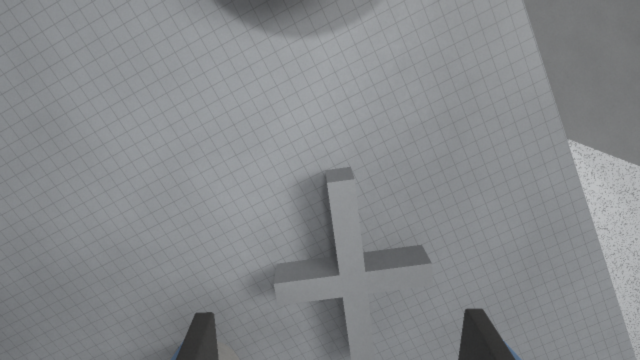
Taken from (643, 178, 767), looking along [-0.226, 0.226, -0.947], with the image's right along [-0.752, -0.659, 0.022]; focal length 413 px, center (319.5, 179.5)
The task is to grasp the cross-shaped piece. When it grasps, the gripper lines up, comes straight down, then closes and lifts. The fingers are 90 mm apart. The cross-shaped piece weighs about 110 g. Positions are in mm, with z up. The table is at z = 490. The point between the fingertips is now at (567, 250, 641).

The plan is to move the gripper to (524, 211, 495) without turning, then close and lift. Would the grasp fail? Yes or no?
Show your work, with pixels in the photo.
Open fingertips: (343, 195) and (470, 194)
Their height above the table: 5 mm
Way in: a finger hits the cross-shaped piece at (344, 189).
Answer: Yes
